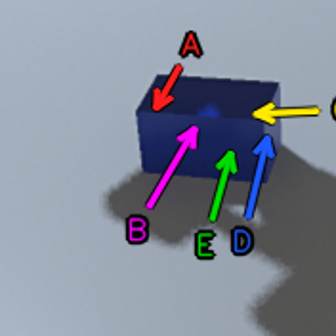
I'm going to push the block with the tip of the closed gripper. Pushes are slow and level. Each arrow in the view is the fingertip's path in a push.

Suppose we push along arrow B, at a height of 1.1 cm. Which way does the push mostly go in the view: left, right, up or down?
up

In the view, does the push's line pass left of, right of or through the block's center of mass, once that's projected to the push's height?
Left of it

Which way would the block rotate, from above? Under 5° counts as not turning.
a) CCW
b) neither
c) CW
c
